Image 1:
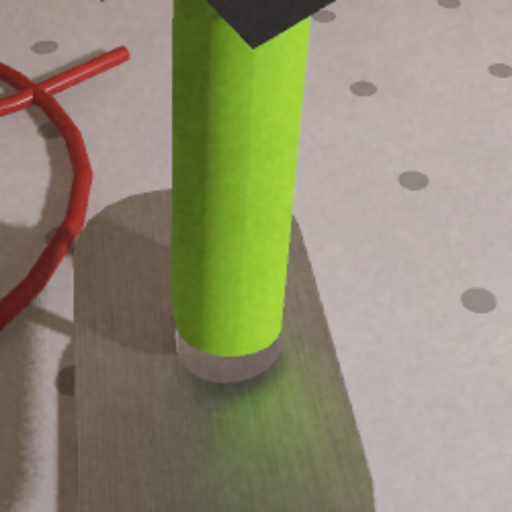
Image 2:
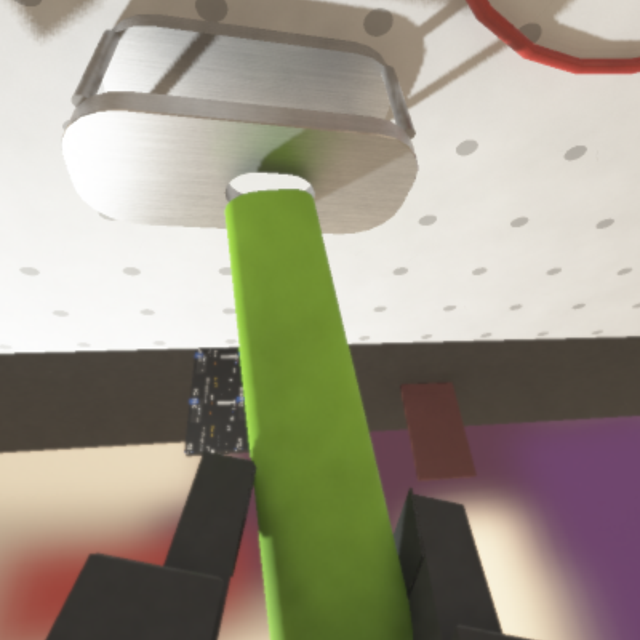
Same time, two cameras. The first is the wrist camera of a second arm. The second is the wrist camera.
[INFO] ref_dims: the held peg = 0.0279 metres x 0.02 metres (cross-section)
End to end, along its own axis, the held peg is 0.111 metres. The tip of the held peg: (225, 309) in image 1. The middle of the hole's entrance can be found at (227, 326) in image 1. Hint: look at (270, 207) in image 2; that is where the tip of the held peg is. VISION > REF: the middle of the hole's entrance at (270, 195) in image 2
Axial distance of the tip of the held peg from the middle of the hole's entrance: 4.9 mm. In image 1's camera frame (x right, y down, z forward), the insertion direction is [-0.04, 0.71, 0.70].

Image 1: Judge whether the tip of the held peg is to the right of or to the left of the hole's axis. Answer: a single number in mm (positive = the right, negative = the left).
0
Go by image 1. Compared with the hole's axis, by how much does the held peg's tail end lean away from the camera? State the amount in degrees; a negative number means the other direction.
+9
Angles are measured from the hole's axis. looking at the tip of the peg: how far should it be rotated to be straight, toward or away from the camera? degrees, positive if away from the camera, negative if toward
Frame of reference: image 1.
+9°
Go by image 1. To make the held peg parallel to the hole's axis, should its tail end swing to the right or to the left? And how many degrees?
left, 6°
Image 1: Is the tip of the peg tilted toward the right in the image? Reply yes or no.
no
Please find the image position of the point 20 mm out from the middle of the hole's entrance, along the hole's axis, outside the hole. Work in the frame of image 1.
(220, 253)
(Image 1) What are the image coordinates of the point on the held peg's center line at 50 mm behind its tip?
(237, 64)
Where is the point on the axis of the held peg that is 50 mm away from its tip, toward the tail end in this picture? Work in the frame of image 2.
(299, 376)
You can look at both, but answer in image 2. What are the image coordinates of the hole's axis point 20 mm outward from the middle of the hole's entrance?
(270, 248)
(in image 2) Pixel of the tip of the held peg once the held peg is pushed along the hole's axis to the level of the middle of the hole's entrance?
(270, 195)
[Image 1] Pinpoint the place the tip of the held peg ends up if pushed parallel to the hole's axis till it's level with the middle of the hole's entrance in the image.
(227, 326)
